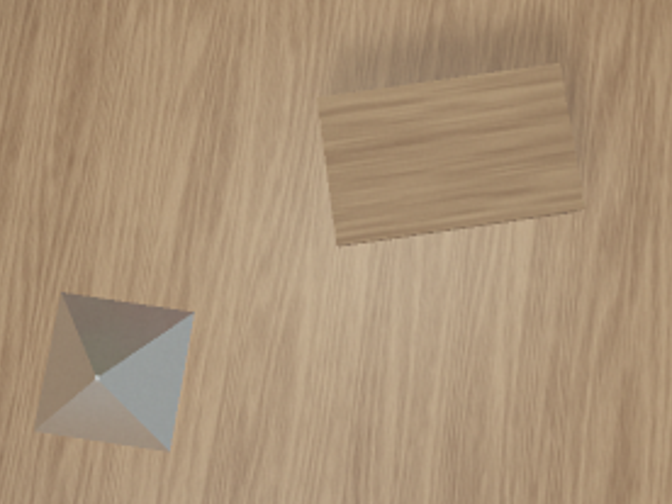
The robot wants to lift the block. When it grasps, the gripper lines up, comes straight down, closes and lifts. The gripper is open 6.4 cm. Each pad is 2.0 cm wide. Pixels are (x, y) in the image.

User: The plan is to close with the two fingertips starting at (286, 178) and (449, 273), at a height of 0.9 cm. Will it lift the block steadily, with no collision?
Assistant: No
